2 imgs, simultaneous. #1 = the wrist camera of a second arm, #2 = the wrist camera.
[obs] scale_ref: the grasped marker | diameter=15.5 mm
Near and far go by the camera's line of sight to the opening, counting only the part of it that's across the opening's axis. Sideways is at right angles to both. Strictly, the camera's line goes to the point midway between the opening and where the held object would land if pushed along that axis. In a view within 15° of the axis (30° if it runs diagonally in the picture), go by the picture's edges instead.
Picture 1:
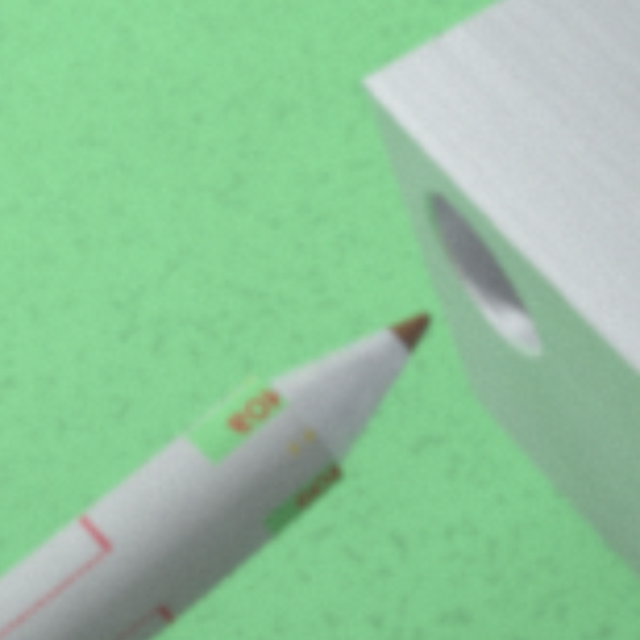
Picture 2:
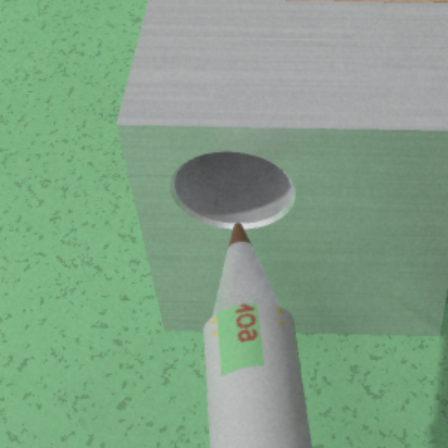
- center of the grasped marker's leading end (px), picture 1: [428, 315]
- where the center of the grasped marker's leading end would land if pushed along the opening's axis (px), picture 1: [486, 278]
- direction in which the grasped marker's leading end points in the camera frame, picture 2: [-0.16, -0.67, 0.73]
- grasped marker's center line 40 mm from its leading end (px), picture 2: [260, 439]
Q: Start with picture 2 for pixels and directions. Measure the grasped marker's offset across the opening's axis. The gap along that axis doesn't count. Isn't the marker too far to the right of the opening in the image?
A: Yes
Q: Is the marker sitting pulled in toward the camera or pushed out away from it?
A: Pulled in toward the camera, 1.2 mm.
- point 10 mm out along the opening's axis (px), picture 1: [411, 317]
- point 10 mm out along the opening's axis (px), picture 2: [227, 235]
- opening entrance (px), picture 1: [480, 274]
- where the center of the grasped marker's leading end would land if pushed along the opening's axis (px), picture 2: [241, 189]
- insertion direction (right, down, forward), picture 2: [0.02, -0.68, 0.74]
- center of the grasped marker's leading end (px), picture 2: [237, 225]
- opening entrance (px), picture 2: [232, 192]
